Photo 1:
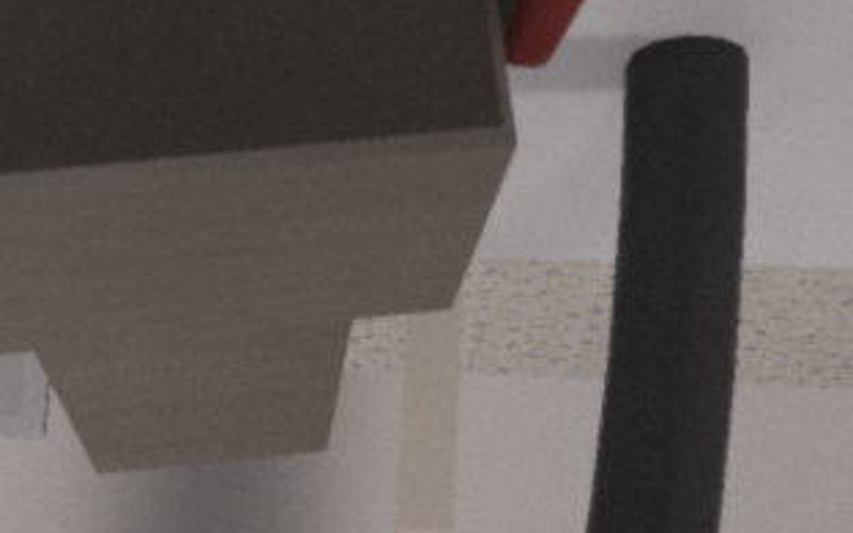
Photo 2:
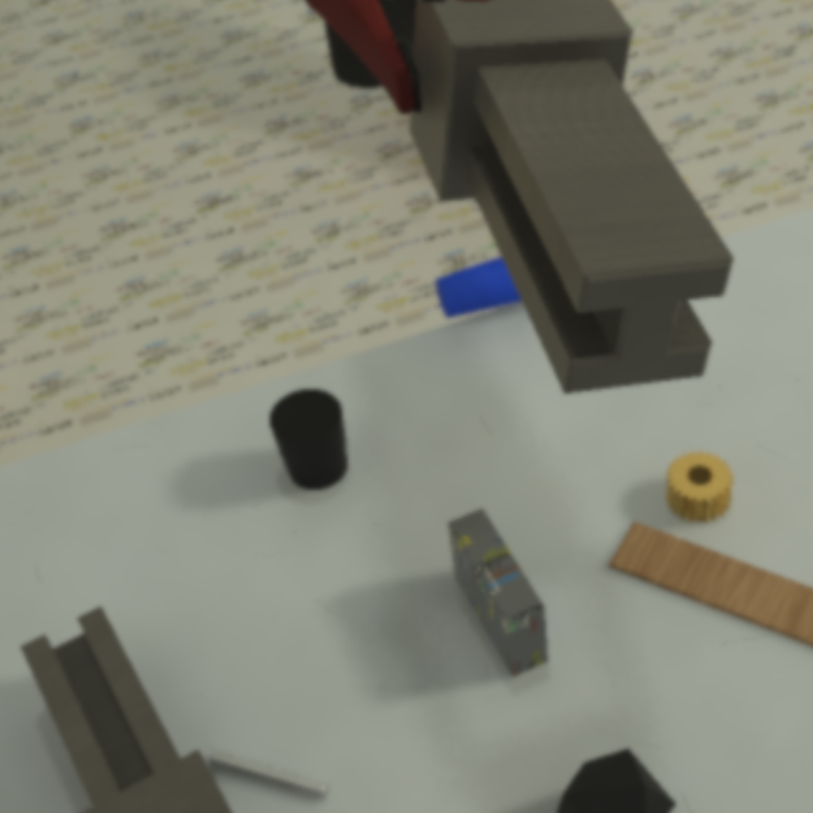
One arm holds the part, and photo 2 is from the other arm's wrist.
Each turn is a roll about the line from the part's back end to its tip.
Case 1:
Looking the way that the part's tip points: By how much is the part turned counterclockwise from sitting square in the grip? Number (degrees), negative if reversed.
+10
